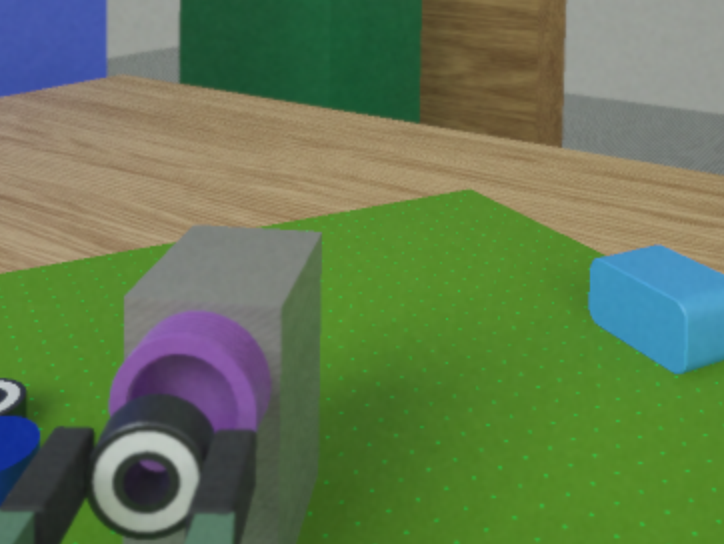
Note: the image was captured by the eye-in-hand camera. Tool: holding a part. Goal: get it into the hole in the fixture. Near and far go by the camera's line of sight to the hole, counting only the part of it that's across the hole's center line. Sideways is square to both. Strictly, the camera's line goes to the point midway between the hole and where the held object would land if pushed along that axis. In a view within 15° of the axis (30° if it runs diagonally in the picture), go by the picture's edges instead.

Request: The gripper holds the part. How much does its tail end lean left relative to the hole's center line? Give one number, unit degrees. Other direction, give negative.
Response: -8

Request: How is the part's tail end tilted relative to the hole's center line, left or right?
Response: Right

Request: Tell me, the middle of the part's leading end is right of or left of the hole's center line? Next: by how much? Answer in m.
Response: 0.0001 m right

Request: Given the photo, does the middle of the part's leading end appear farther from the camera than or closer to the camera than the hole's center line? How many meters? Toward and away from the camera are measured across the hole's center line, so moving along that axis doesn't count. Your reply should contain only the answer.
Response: 0.0002 m closer

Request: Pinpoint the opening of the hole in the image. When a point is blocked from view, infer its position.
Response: (182, 411)

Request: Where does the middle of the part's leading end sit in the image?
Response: (158, 449)

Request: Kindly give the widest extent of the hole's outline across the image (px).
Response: 112

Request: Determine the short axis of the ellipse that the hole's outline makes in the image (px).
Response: 103

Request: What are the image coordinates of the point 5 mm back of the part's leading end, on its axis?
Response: (151, 467)

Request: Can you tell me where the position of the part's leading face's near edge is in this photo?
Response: (188, 401)

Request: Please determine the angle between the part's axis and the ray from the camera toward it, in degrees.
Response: 35

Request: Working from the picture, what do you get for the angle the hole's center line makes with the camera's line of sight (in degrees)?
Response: 36

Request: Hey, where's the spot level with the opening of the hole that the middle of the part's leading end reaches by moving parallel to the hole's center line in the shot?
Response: (183, 410)

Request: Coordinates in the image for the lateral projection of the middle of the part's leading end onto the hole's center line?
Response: (157, 450)

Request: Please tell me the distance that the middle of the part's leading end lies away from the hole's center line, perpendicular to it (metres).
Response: 0.0002
